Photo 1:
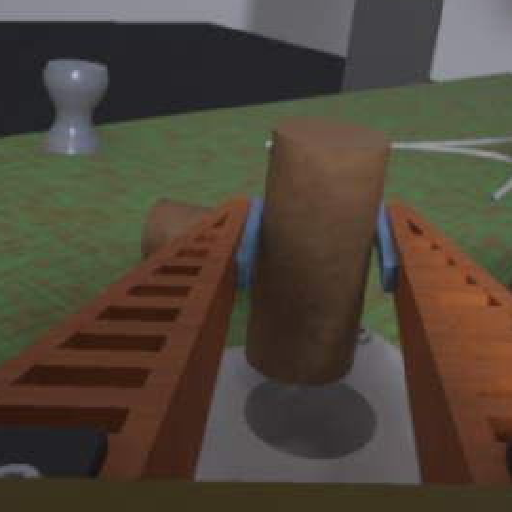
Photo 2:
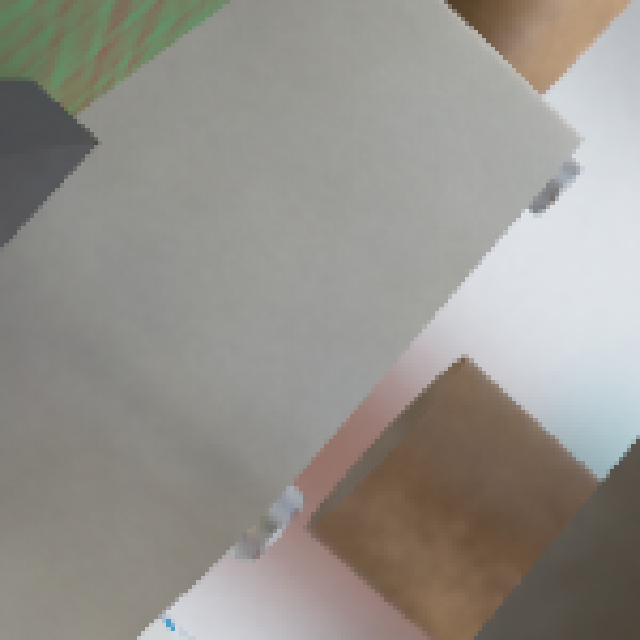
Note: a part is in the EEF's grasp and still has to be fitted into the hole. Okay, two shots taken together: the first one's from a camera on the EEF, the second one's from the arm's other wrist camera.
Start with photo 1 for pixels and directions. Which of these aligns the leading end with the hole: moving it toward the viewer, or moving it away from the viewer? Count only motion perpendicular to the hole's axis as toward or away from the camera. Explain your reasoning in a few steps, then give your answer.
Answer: Photo 1: leading end at (299, 354), hole at (311, 413)
Photo 2: leading end at (386, 441), hole at (287, 449)
Let g be the gap along the axis, d the offset away from photo 1's camera, and s the offset to the right in photo 1
s ≈ -4.0 mm
In photo 1 it looks 10.3 mm out along the axis: 0.82 g + 0.57 d + 0.01 s = 10.3
In photo 2 it looks 6.0 mm out along the axis: 1.0 g - 0.04 d - 0.01 s = 6.0
Solving: g = 6.3 mm, d = 9.0 mm
=> Toward
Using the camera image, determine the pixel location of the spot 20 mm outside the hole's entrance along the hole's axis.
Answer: (326, 316)
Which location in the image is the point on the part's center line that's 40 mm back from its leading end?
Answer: (328, 159)
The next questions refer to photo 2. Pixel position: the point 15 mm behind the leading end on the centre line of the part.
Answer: (506, 550)
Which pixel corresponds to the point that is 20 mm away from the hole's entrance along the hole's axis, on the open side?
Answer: (459, 602)
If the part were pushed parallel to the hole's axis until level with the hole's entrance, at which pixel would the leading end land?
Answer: (334, 394)
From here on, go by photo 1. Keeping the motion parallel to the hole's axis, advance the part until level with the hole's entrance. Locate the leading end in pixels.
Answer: (294, 382)
